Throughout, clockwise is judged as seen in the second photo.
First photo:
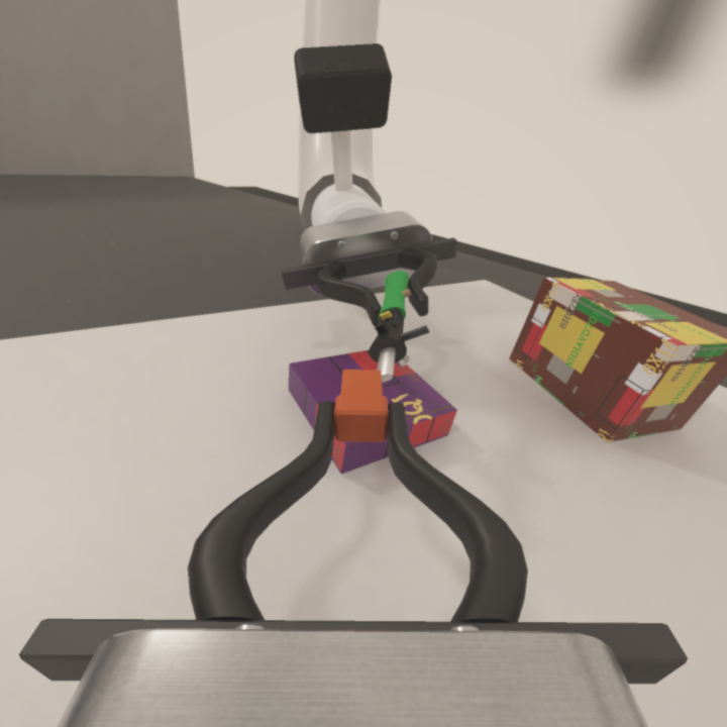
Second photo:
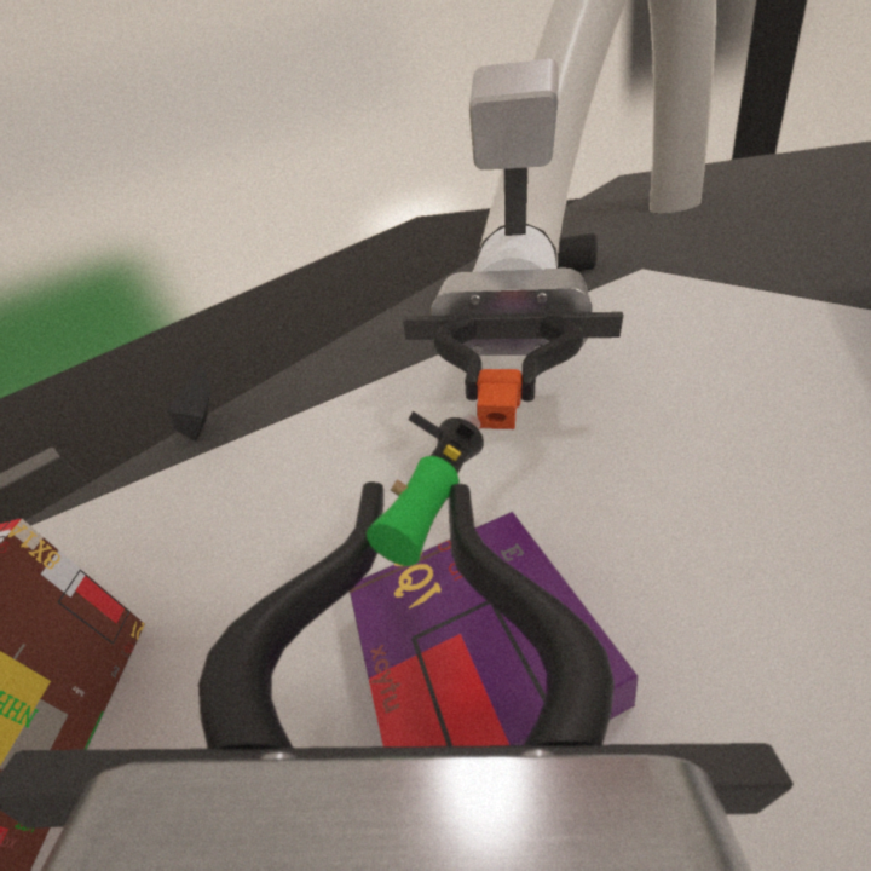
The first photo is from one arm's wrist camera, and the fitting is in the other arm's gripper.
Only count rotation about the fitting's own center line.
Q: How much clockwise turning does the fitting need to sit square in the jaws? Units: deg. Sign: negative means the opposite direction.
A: -25
